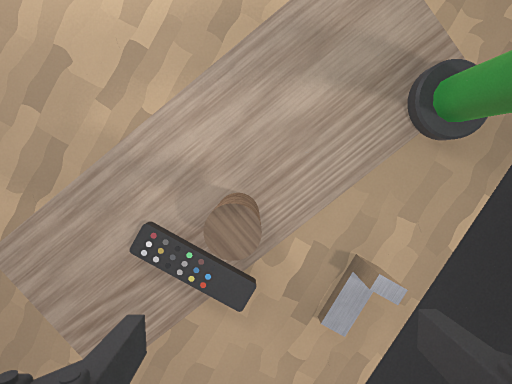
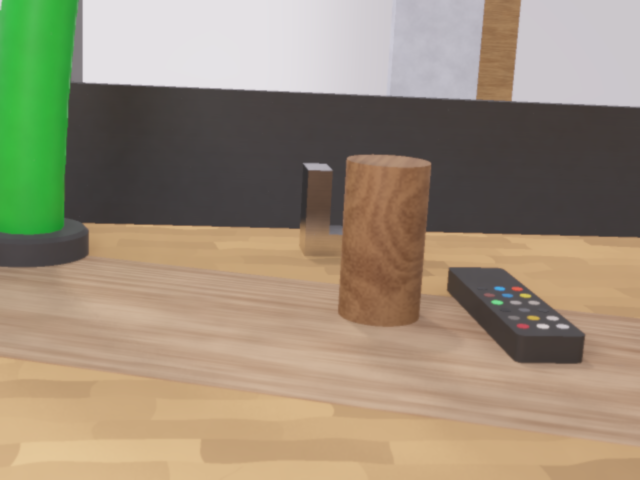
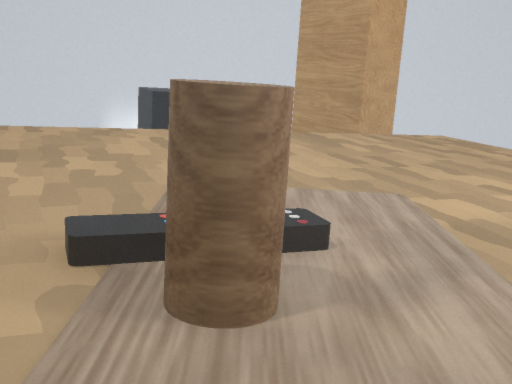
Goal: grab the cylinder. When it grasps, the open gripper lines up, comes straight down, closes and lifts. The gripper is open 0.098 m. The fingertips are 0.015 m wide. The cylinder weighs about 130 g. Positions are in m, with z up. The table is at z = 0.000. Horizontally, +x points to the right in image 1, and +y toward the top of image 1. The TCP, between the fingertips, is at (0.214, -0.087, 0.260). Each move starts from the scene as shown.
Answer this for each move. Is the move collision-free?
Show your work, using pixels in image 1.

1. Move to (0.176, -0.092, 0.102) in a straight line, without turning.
Path of the gripper's tip: (282, 331) to (221, 237)
Height above the table: 0.260 m to 0.102 m
Nothing is in the way.
Answer: Yes.

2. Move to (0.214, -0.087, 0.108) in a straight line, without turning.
Path of the gripper's tip: (282, 331) to (264, 233)
Height above the table: 0.260 m to 0.108 m
Nothing is in the way.
Answer: Yes.

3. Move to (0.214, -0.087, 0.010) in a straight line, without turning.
Path of the gripper's tip: (282, 331) to (261, 214)
Height above the table: 0.260 m to 0.010 m
After 0.162 m, a finger hits the cylinder at (209, 223).
Answer: No.

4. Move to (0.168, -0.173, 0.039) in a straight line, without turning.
Path of the gripper's tip: (282, 331) to (221, 294)
Height above the table: 0.260 m to 0.039 m
Nothing is in the way.
Answer: Yes.
